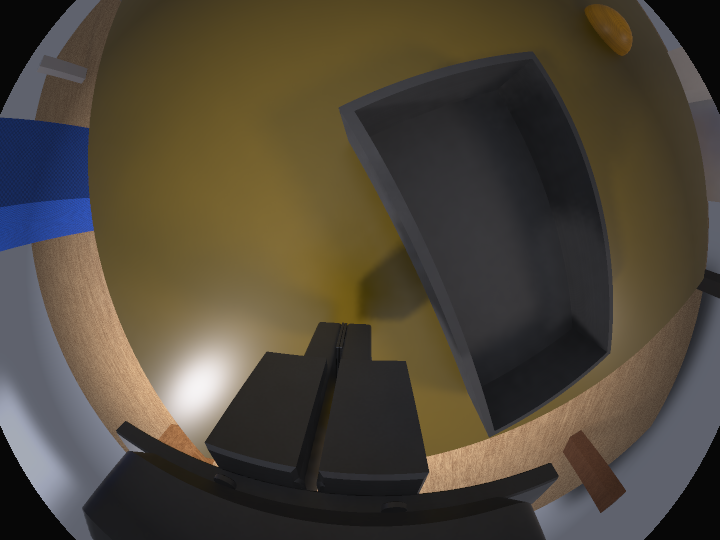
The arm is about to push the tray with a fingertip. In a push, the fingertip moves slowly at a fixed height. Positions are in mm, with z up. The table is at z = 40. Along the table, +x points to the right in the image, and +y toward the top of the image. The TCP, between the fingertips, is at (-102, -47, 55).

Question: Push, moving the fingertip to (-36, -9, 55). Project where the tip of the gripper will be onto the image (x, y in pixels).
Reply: (483, 269)

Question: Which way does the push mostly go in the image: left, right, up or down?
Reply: right

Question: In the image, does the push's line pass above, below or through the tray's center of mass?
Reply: Through it

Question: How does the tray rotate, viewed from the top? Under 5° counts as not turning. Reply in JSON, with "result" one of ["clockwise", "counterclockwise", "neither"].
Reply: {"result": "neither"}
